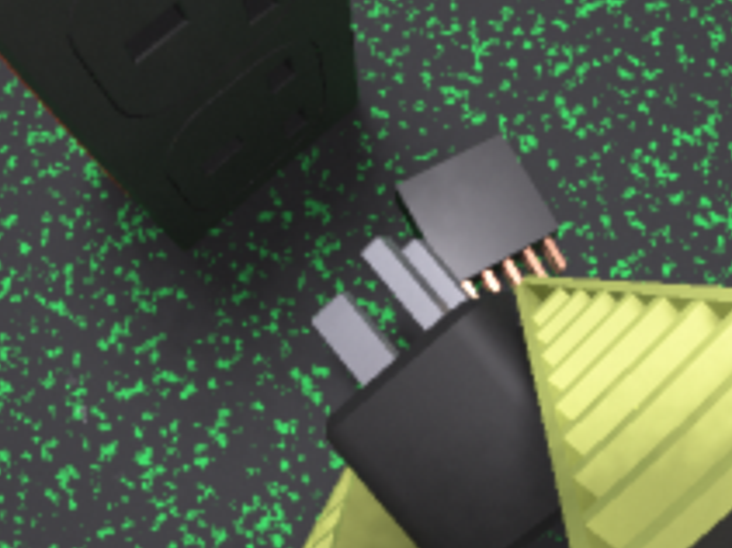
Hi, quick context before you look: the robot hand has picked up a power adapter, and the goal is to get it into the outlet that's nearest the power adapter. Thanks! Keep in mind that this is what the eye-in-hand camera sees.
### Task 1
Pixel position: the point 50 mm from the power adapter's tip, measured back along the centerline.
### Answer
x=535, y=490
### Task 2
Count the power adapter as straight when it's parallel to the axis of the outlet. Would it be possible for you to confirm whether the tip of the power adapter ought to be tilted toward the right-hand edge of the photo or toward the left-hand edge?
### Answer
It ought to be tilted toward the left-hand edge.
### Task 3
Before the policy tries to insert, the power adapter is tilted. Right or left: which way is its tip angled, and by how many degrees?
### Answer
Right, 4 degrees
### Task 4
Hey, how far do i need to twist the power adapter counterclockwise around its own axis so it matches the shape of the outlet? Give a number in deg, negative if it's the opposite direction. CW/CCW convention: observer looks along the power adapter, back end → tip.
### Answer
-23
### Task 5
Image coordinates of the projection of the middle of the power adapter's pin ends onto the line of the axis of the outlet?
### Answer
x=375, y=262
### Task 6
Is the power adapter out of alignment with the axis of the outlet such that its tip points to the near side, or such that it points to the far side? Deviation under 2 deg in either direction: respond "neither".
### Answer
neither
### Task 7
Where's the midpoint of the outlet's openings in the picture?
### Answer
x=251, y=131
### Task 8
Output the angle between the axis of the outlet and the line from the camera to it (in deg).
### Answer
66 deg
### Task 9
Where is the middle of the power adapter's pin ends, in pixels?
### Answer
x=357, y=278
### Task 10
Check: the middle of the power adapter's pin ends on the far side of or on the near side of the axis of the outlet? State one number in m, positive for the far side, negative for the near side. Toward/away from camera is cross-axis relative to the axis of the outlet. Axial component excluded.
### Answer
-0.0008
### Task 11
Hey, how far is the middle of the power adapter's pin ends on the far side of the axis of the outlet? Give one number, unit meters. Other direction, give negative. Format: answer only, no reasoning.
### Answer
-0.0008
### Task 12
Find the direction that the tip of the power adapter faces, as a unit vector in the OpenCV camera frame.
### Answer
[-0.64, -0.75, 0.17]
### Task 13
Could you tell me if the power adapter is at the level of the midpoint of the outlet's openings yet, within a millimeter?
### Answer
no
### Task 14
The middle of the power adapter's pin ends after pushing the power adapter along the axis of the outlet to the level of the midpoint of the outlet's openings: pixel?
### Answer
x=233, y=145
